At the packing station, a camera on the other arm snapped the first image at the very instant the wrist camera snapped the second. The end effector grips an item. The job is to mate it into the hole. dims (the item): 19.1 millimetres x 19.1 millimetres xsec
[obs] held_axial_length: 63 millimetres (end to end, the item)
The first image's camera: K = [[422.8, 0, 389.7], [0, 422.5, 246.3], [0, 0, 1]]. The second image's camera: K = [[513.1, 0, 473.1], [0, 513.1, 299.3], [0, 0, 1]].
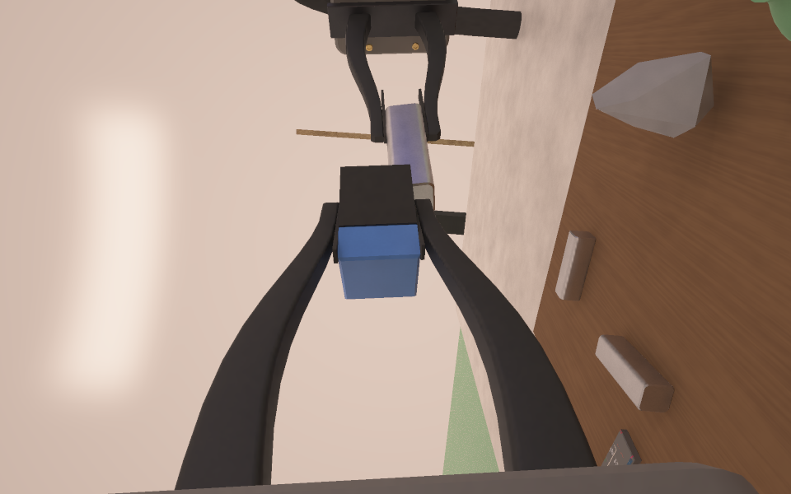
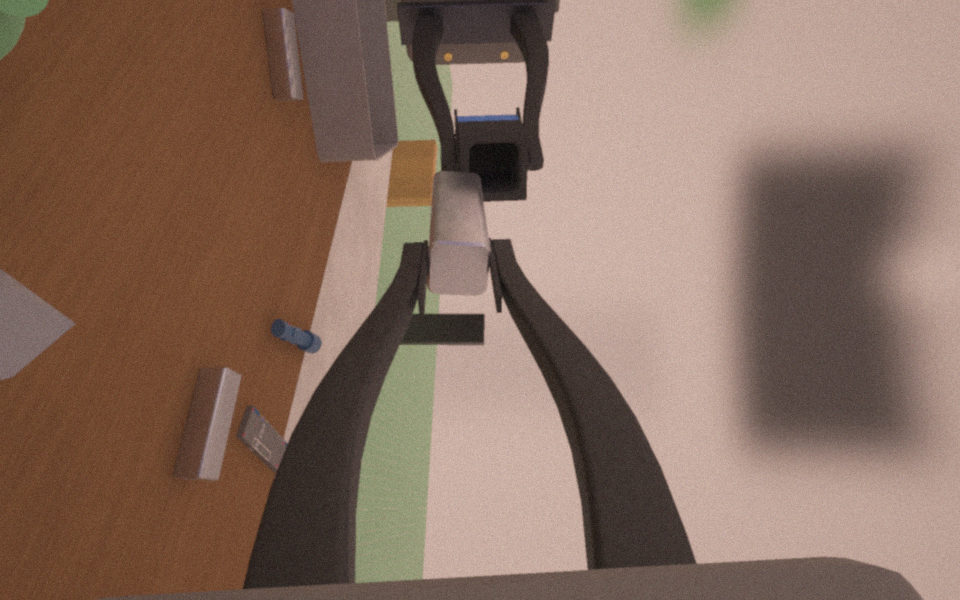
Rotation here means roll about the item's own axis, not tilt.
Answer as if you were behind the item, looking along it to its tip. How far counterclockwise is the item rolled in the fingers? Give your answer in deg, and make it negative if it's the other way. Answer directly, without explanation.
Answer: -6
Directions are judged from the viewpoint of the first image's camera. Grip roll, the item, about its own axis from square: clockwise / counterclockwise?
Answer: Counterclockwise
